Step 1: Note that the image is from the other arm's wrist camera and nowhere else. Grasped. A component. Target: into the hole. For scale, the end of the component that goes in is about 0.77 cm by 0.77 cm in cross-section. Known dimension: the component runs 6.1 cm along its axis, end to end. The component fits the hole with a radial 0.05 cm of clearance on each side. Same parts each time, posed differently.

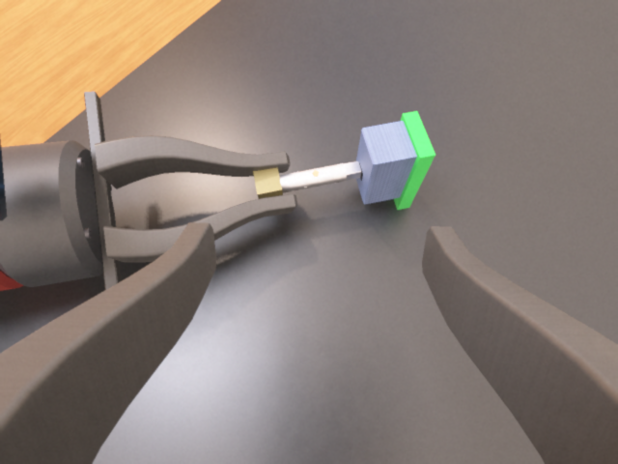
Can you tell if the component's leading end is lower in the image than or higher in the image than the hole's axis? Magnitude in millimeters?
higher, 2 mm
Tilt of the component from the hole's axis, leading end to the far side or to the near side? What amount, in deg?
0.0°
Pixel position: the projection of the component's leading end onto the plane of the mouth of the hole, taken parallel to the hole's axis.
[359, 169]
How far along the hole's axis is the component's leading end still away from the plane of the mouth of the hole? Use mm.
0 mm

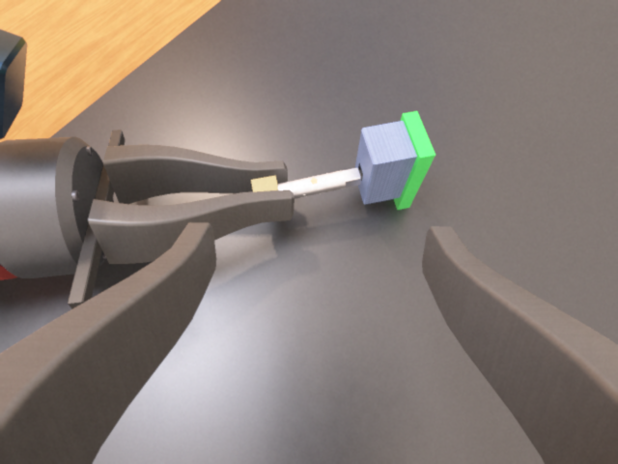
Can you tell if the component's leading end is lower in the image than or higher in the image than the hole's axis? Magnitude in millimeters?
lower, 2 mm
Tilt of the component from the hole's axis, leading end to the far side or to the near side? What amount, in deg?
near side, 2.0°
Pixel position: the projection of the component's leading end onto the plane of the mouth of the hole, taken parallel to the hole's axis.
[362, 175]
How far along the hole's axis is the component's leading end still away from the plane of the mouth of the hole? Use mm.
2 mm

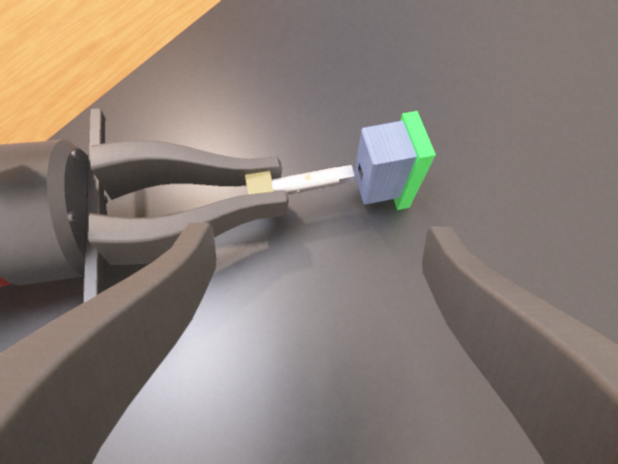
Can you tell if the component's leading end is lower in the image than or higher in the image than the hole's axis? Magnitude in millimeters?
0 mm
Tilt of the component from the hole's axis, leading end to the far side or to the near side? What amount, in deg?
0.0°
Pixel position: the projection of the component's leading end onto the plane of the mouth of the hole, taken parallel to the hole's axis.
[360, 171]
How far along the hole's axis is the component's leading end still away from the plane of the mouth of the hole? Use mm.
5 mm

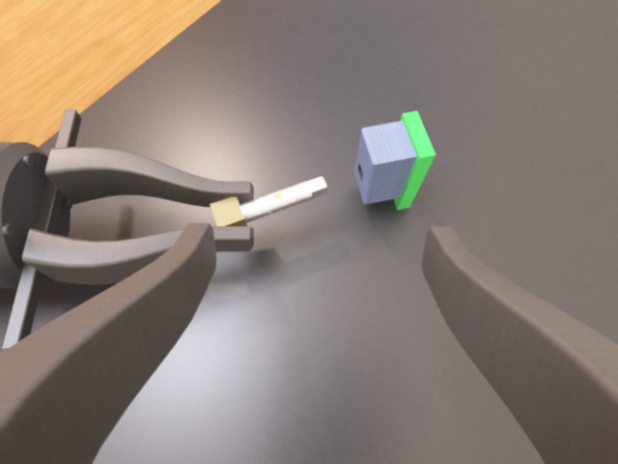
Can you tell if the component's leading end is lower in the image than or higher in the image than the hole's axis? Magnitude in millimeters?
lower, 3 mm
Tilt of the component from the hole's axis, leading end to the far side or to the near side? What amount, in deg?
far side, 5.3°
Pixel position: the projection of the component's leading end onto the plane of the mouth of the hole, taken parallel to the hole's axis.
[366, 176]
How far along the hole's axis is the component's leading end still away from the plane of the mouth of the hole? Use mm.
24 mm

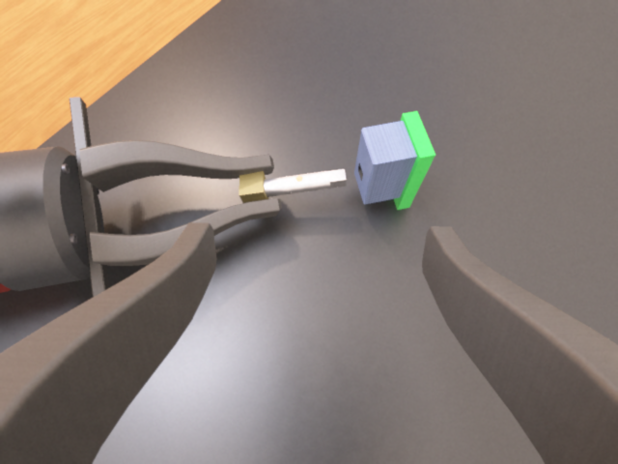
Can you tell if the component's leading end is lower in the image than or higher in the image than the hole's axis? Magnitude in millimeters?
lower, 2 mm
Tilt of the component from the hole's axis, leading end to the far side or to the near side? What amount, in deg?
near side, 8.3°
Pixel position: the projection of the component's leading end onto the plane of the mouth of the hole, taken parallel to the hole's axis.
[361, 174]
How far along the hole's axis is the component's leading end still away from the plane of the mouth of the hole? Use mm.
10 mm

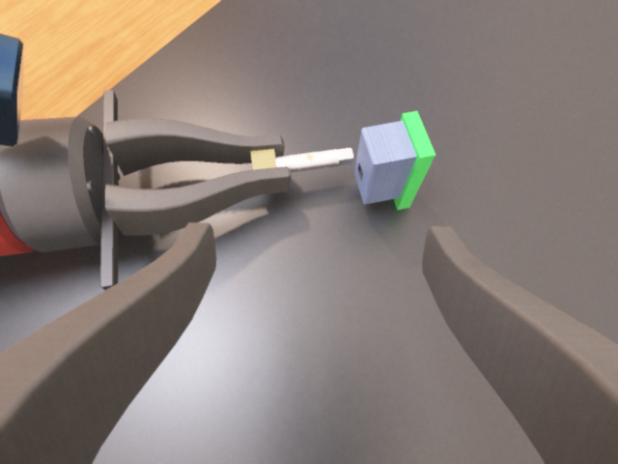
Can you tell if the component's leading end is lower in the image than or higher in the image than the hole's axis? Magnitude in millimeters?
higher, 10 mm
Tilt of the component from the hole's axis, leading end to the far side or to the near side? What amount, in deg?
0.0°
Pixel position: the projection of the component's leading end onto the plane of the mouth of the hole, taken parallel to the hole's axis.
[352, 155]
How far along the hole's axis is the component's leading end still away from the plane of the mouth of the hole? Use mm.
0 mm
